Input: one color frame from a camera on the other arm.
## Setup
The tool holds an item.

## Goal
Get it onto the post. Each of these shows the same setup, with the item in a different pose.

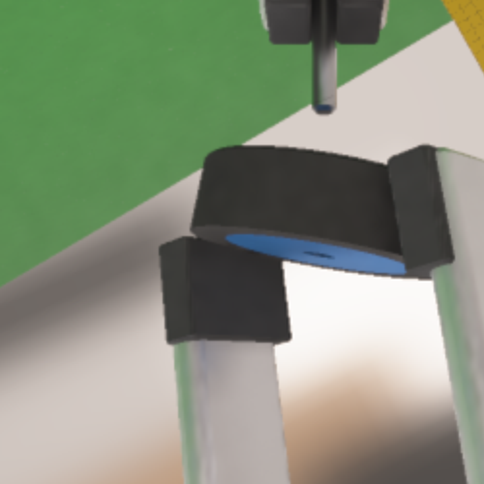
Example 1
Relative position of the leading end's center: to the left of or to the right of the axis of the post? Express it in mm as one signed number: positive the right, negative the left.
1.4
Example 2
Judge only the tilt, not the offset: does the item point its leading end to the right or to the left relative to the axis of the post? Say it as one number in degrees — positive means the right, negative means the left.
10
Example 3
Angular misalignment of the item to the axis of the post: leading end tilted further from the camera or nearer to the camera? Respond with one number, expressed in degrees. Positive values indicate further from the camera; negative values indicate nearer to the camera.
-4
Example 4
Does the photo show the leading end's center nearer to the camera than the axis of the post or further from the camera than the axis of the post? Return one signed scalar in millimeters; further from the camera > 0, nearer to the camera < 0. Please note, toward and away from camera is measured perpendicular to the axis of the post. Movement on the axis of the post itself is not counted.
2.7
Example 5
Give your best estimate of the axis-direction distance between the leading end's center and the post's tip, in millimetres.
11.5

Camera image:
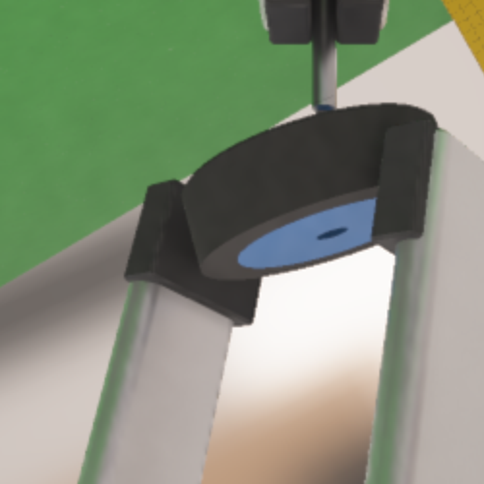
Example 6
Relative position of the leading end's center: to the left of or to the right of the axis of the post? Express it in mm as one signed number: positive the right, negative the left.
-2.5
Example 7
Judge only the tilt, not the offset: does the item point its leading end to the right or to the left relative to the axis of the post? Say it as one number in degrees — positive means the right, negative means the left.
-17
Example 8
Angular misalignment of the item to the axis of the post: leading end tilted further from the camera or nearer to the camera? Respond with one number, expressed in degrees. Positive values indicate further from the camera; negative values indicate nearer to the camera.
2
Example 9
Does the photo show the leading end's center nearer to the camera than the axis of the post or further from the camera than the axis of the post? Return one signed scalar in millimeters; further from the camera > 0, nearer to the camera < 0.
-2.9
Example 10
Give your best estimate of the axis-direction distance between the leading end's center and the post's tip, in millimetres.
9.5

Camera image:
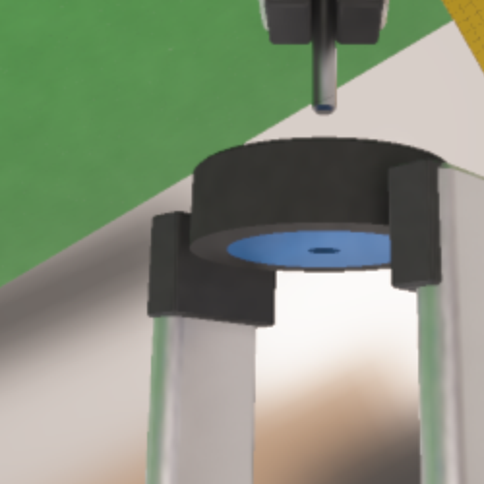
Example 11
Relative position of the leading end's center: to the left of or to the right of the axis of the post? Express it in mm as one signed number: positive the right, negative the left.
0.0
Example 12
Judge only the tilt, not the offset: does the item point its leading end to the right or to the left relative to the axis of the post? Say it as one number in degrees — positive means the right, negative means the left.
0
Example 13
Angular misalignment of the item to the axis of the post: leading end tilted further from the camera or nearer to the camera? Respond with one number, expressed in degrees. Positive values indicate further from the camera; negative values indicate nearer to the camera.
0
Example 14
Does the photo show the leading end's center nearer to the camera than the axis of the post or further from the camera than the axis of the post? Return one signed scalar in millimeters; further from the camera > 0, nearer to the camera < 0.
0.0
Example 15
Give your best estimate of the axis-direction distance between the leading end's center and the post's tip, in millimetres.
11.2

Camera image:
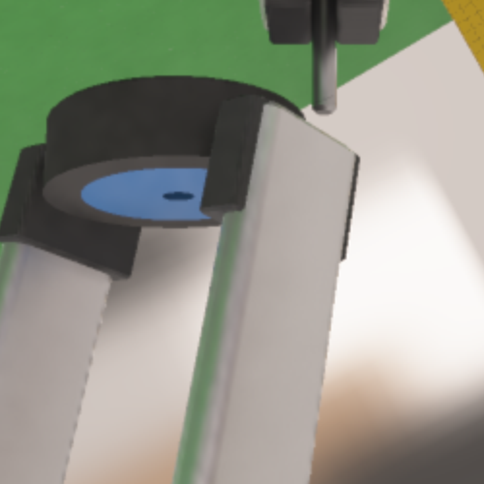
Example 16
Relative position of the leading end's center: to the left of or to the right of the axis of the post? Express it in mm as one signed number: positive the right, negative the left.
-25.6
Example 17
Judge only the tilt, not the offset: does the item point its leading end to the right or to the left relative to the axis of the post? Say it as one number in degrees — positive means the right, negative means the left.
-2
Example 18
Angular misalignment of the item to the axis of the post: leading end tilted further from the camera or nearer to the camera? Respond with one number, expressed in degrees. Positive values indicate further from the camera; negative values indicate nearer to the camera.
2
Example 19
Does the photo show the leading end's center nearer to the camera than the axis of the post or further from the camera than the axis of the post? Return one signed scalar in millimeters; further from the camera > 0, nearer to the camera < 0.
2.9
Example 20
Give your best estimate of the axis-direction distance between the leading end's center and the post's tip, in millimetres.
1.6
